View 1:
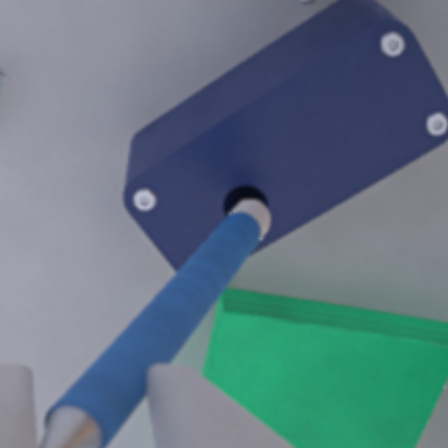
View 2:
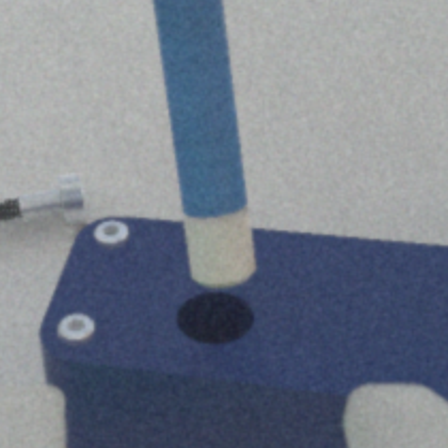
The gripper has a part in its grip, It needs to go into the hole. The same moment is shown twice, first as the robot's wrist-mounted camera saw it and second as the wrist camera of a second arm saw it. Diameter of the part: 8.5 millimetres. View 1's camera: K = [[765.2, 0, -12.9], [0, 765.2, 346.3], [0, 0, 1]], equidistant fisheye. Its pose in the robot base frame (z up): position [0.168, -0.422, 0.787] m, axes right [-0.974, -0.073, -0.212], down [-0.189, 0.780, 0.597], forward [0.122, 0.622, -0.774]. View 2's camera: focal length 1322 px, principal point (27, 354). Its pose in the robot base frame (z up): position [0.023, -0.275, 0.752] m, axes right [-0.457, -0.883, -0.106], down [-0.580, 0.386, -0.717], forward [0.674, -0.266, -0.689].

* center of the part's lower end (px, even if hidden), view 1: (252, 217)
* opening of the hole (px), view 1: (245, 206)
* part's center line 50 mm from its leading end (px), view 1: (181, 305)
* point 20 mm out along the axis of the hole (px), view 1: (252, 249)
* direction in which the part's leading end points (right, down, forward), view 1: [0.52, -0.43, 0.73]
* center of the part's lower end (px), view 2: (224, 278)
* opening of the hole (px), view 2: (215, 317)
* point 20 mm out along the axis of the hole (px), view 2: (213, 201)
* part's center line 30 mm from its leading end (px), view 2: (195, 56)
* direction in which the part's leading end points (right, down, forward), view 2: [0.18, 0.90, 0.39]
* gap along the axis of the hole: 7.2 mm
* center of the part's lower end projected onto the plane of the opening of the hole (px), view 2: (224, 317)
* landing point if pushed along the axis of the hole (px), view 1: (250, 202)
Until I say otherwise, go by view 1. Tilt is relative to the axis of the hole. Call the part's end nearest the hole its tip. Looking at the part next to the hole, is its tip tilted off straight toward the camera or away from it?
Its tip is tilted off away from the camera.
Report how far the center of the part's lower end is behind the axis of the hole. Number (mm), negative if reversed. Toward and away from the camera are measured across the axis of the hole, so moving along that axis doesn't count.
-0.7
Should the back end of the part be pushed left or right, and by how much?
Right, 16°
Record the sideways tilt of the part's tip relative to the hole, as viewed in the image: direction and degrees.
Right, 16°
